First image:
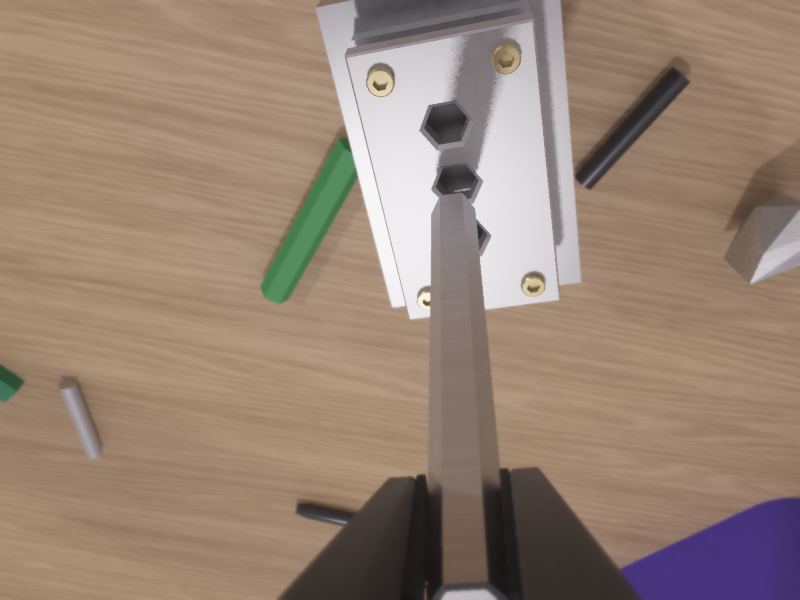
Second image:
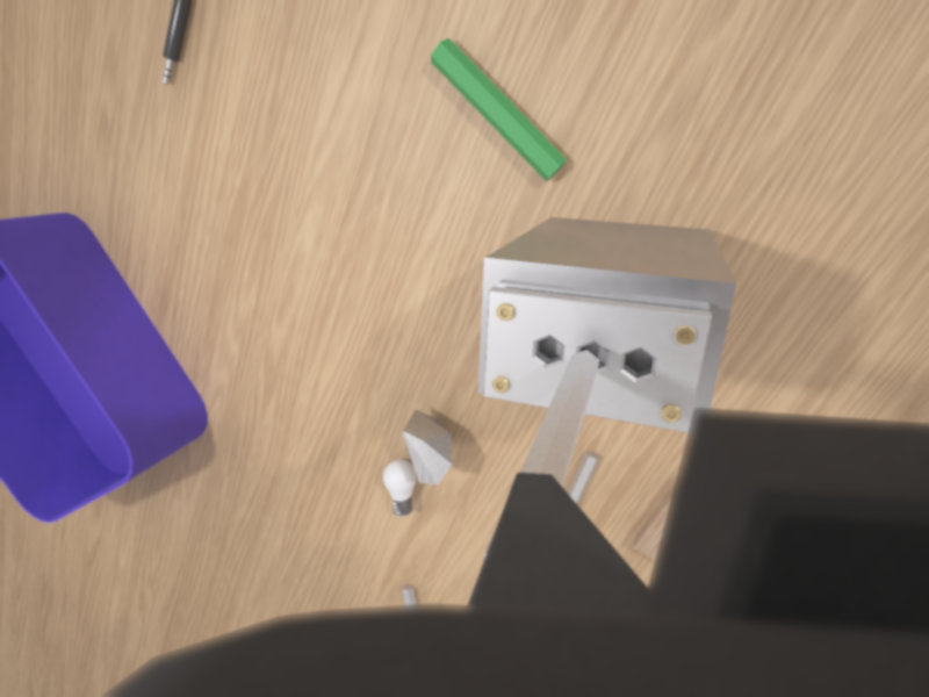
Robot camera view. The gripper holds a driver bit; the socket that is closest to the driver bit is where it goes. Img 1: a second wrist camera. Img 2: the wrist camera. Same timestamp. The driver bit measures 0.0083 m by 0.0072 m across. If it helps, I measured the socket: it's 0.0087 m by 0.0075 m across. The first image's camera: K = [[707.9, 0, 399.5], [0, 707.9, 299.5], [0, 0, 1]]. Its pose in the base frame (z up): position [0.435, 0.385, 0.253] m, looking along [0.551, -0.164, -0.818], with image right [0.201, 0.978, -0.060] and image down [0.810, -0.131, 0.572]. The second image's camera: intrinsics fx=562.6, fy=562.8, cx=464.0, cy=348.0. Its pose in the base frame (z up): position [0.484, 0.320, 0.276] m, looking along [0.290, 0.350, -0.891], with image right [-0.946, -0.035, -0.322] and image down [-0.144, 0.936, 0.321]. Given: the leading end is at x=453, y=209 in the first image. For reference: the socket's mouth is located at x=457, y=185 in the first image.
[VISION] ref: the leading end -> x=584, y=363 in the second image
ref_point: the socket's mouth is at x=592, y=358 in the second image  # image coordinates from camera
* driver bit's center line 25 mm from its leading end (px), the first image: x=456, y=283
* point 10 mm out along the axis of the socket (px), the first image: x=457, y=209
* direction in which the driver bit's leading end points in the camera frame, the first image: [0.04, -0.57, 0.82]
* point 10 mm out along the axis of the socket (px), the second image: x=587, y=370
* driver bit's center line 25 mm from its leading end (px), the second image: x=569, y=403
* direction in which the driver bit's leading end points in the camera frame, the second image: [0.32, -0.34, 0.88]
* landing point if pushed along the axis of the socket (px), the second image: x=588, y=354
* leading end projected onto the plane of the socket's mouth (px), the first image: x=453, y=191

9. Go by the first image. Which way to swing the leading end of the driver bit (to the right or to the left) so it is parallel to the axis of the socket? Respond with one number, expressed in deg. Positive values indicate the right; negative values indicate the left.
1.0

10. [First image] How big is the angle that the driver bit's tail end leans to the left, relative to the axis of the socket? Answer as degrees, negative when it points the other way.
-1.0

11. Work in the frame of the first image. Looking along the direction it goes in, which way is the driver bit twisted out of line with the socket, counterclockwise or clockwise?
It's twisted 2.8° clockwise out of line.

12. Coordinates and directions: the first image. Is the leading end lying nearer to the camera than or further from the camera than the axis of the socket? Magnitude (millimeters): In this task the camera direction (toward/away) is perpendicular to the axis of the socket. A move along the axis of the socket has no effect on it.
1.3 mm further

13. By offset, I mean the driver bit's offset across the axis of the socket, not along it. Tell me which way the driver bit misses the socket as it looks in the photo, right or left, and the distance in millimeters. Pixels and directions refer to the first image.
Left, 0.8 millimeters
